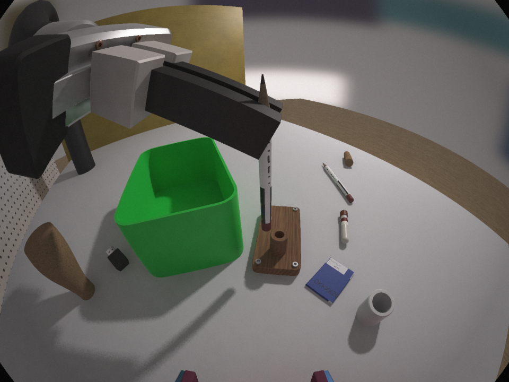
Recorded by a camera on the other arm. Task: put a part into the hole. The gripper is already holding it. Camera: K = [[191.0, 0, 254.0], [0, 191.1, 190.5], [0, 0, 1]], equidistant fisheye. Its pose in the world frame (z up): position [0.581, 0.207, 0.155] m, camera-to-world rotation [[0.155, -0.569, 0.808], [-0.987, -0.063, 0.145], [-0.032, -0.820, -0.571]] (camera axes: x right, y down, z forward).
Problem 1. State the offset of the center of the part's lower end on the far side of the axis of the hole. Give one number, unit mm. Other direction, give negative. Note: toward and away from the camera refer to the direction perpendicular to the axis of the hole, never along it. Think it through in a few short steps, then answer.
Bottom at (266,228), hole at (279,234)
Gap along the axis ≈ 8.5 mm
Pushed straight in, it lands at (266,235)
Its miss has a component of 1.4 px to the near side
Scale that way ≈ 0.87 px/mm
Offset = 1.4 / 0.87 = 1.6 mm
Answer: -1.6

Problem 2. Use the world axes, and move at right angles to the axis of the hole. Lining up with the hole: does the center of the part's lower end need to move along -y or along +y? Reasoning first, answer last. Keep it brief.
Move right ≈ 11.2 mm, along [0.05, -1.00, 0.00]
Move to the far side ≈ 1.6 mm, along [1.00, 0.05, 0.00]
y: 11.2 × -1.0 + 1.6 × 0.05 = -11.1 mm
Answer: -y

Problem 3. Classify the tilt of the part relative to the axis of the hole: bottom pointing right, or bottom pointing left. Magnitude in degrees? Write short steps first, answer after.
Bottom at (266,228)
50 mm back along its center line: (265,180)
If it were straight, that would be at (266,175)
The difference has a component of 0.5 px left
At about 1.55 px/mm, that's 0.5 / 1.55 = 0.3 mm
Its top leans asin(0.3 / 50) = 0° that way
Answer: 0 deg

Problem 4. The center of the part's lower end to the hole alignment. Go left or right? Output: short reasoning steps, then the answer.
Bottom at (266,228), hole at (279,234)
Gap along the axis ≈ 8.5 mm
Pushed straight in, it lands at (266,235)
Its miss has a component of 13.2 px left
Scale that way ≈ 1.18 px/mm
Offset = 13.2 / 1.18 = 11.2 mm
Answer: right

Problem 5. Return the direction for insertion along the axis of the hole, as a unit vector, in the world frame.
[0.00, 0.00, -1.00]

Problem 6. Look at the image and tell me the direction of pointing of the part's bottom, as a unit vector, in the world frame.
[0.13, 0.00, -0.99]

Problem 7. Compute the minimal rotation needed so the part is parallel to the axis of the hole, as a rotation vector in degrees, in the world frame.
[0, 7, 0]

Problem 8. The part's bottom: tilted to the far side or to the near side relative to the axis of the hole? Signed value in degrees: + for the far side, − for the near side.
+7
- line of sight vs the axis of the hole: 42 deg
